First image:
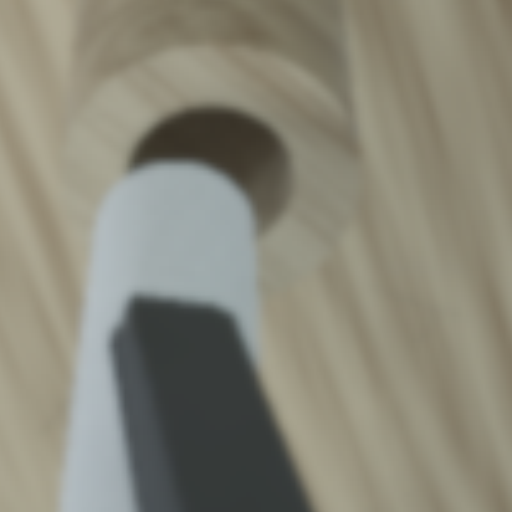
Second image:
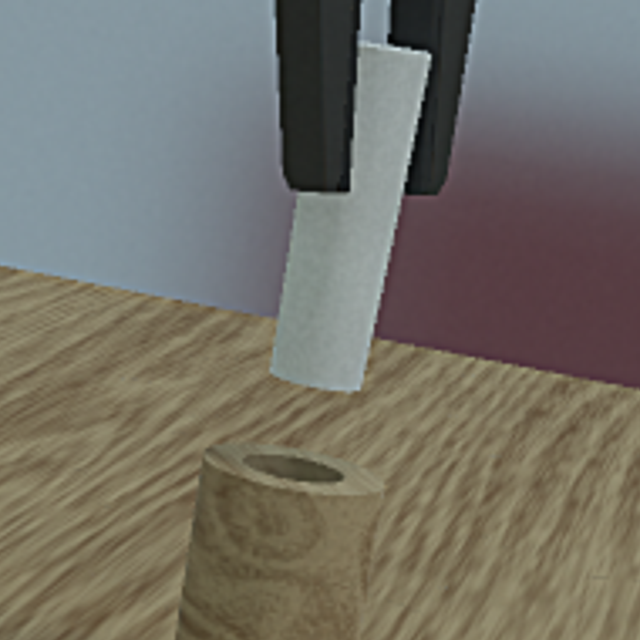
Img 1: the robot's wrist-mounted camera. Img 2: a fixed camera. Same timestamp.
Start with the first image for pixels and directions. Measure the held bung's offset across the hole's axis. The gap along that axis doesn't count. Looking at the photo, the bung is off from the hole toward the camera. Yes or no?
Yes

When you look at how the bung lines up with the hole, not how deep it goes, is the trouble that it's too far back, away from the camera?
No

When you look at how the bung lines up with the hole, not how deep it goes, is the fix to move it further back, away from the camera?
Yes

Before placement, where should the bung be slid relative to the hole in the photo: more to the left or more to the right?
It should be slid more to the right.

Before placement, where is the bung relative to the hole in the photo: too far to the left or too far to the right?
It's too far to the left.

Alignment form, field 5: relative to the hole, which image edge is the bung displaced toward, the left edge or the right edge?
Left edge
